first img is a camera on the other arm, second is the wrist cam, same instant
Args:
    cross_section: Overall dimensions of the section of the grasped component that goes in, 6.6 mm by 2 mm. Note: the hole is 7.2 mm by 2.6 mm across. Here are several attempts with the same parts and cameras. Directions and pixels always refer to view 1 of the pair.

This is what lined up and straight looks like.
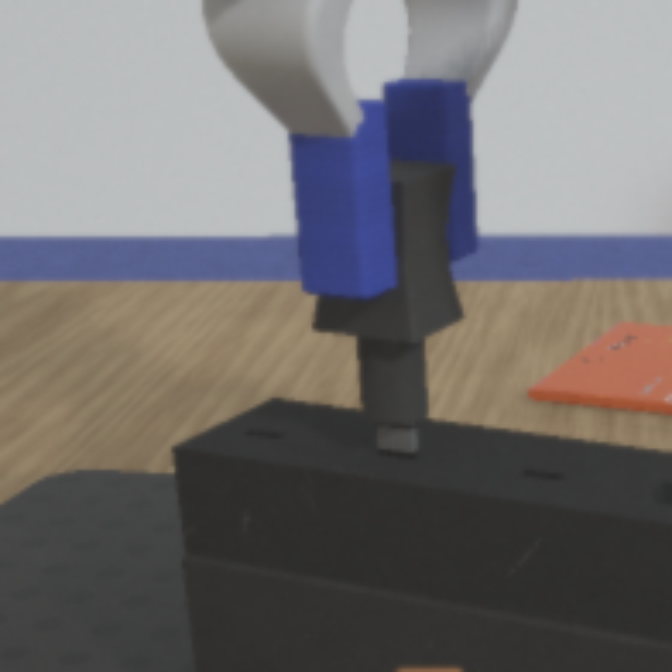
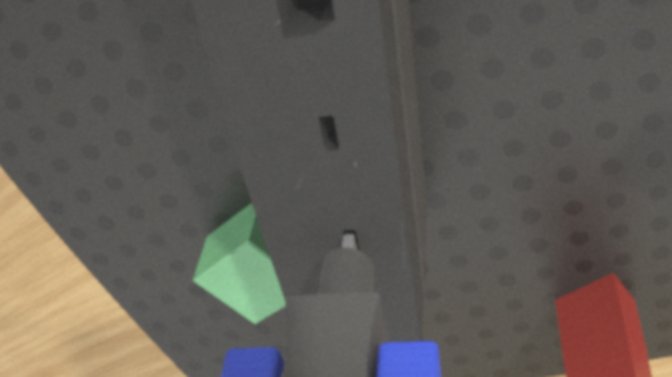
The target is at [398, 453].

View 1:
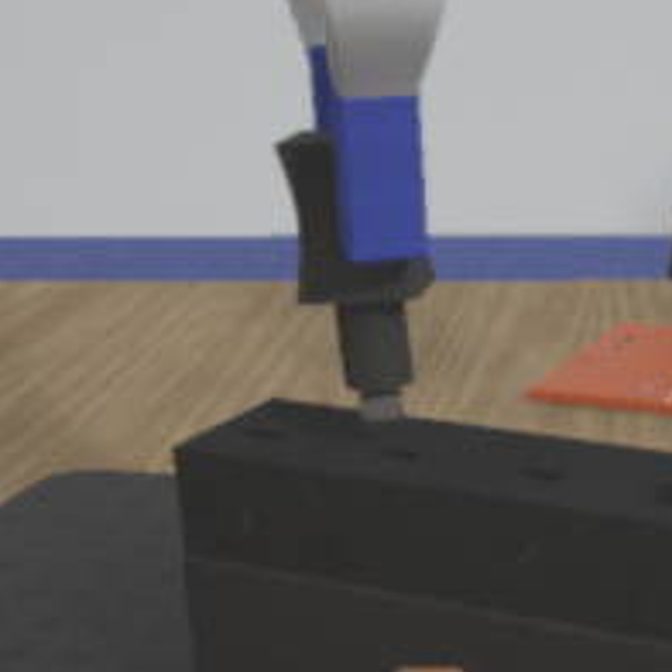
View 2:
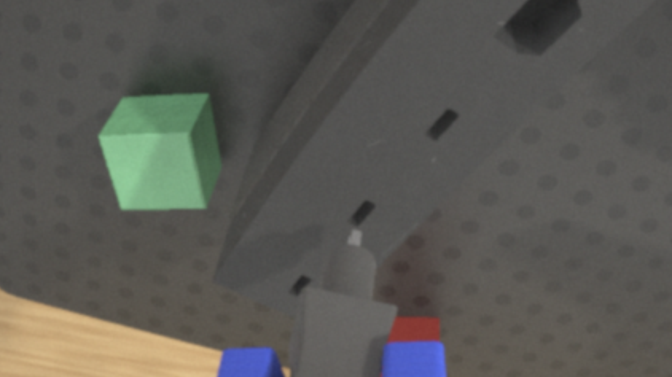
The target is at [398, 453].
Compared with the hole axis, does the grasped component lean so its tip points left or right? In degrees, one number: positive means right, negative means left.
3

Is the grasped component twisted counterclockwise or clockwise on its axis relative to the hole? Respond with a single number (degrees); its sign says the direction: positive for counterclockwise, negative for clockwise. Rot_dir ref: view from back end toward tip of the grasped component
19

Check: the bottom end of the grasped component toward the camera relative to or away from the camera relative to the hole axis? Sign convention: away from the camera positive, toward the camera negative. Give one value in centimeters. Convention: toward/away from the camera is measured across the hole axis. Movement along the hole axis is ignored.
0.11

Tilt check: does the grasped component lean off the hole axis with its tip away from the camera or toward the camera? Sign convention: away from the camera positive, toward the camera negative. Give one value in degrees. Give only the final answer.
-1

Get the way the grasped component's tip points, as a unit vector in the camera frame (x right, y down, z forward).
[0.06, 0.94, 0.34]

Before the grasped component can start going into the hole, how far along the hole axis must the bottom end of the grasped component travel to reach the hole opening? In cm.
0.60 cm

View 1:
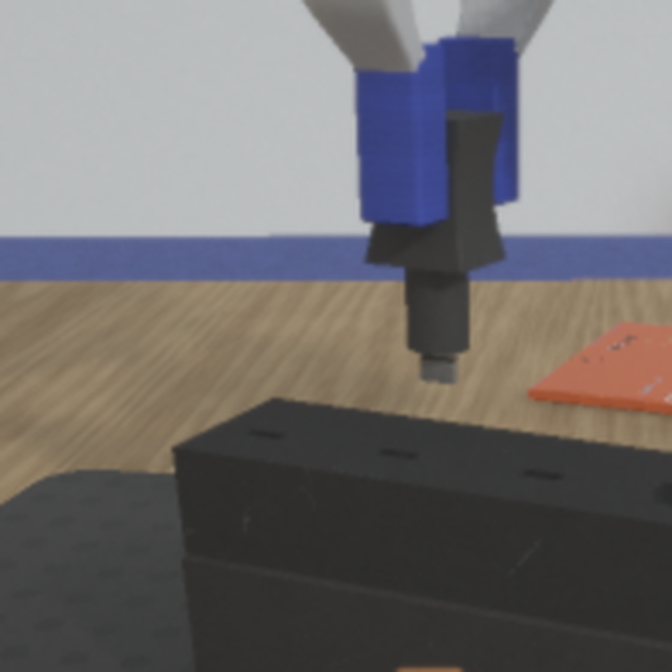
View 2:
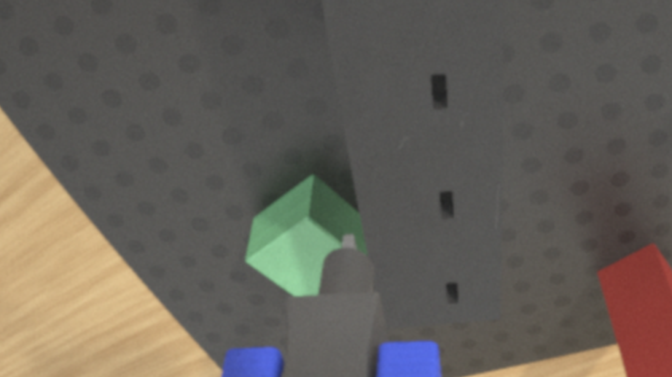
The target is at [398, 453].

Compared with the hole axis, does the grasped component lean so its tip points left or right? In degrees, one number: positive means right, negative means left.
-2

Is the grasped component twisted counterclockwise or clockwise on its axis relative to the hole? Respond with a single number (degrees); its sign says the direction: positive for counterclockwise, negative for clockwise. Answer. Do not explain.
0

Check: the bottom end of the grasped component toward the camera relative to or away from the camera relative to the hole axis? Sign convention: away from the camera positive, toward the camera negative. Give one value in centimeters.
1.78

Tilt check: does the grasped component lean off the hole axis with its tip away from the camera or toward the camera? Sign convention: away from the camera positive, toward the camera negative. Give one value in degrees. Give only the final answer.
-3

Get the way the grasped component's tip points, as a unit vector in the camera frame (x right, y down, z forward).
[-0.02, 0.95, 0.31]

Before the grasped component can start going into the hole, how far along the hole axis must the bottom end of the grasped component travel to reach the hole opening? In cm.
0.63 cm

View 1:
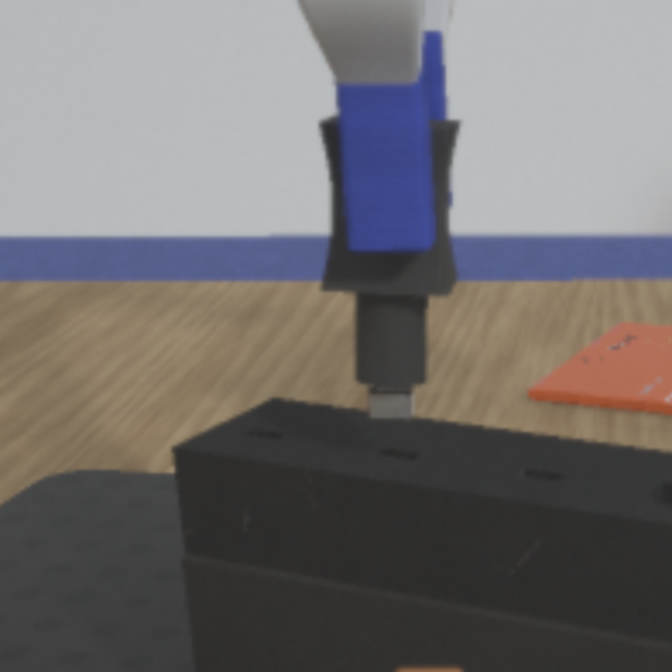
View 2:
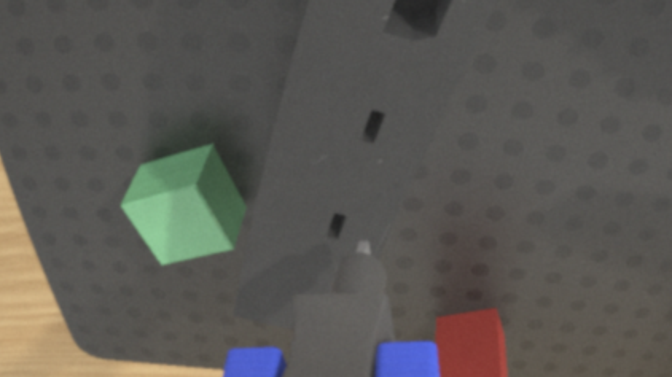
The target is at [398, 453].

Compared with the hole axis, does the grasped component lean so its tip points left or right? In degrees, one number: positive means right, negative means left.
-4

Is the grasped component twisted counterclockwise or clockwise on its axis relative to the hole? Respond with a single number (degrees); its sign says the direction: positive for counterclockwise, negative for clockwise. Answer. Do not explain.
24

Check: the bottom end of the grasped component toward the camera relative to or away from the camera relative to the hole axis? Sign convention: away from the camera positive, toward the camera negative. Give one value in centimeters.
-0.68

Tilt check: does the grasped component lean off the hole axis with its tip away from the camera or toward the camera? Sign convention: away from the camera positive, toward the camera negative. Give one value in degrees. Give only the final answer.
-3

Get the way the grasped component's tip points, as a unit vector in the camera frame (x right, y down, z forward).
[-0.05, 0.95, 0.30]

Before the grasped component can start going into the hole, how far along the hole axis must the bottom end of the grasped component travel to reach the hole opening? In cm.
0.87 cm
